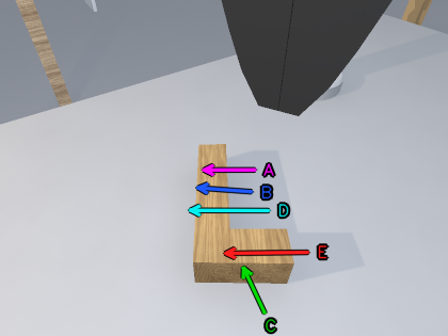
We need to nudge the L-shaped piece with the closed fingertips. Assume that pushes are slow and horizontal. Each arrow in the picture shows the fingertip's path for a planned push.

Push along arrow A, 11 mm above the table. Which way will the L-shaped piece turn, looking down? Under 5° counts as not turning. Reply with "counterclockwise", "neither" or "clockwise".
counterclockwise
